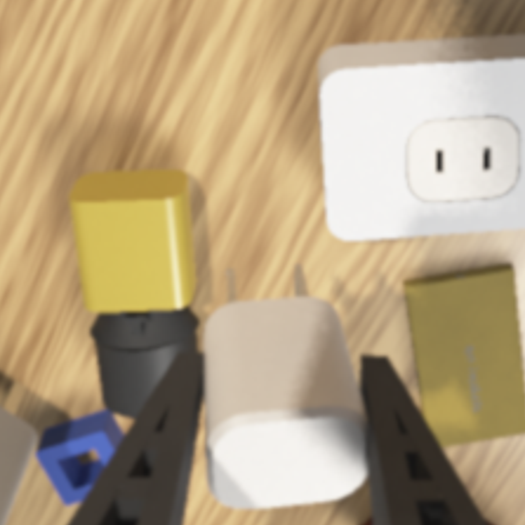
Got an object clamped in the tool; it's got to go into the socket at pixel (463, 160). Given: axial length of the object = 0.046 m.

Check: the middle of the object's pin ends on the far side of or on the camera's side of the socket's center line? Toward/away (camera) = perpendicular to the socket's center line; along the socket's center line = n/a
camera's side
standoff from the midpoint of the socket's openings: 64 mm
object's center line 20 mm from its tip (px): [273, 344]

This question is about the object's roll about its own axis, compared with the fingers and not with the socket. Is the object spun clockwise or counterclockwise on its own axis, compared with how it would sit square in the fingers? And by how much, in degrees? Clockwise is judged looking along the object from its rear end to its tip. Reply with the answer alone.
counterclockwise, 2°

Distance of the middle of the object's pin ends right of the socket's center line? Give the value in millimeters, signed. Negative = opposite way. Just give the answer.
-49

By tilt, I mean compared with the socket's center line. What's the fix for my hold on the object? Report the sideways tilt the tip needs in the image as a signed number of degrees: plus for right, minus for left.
6°

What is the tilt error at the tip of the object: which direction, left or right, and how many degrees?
Left, 6°
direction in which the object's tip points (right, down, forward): [-0.15, -0.32, 0.93]
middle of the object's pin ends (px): [264, 279]
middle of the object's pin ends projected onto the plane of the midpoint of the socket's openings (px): [270, 142]
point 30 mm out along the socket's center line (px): [489, 214]
